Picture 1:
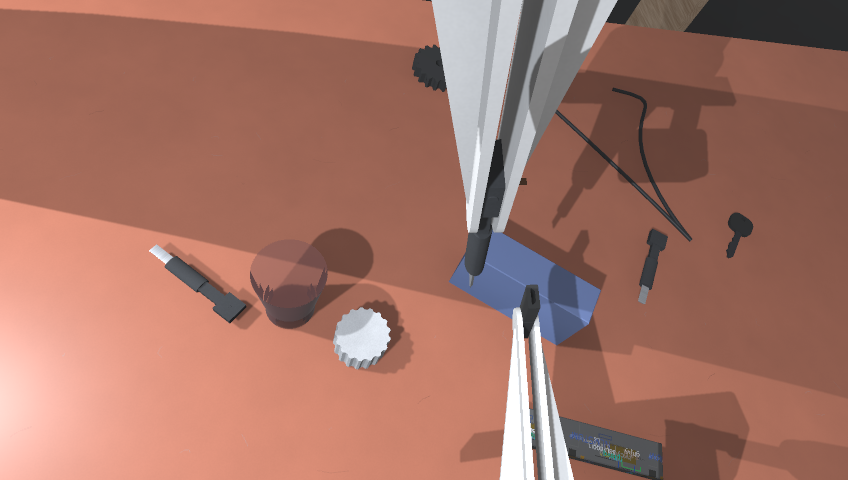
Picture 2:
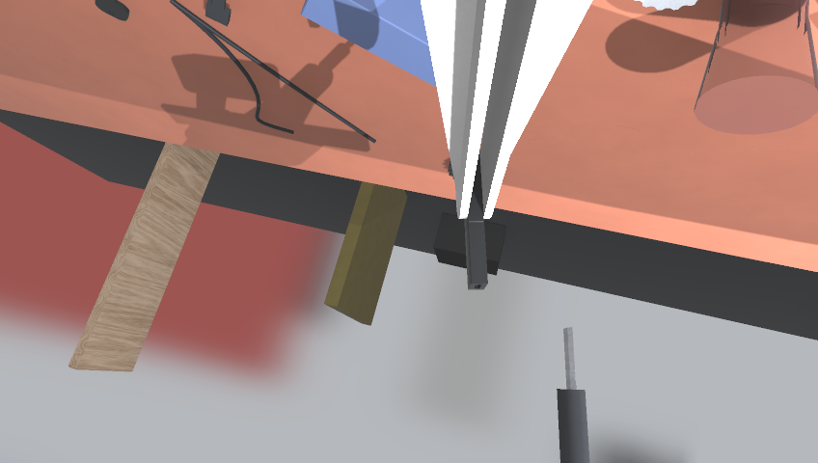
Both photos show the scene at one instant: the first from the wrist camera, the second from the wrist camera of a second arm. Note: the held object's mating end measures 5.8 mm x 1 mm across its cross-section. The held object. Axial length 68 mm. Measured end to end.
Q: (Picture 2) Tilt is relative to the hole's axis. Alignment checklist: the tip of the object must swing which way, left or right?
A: left

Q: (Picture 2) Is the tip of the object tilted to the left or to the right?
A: The tip is tilted to the right.

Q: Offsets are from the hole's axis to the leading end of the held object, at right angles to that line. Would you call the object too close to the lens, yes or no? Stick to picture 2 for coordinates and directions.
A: No

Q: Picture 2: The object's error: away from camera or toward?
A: Away from the camera.

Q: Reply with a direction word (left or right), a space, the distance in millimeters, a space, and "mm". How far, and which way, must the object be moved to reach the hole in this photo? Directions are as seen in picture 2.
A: left 21.4 mm

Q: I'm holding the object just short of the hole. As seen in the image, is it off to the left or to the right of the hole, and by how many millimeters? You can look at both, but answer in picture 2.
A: To the right, 21.4 mm

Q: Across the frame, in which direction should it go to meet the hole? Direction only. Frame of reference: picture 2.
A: left
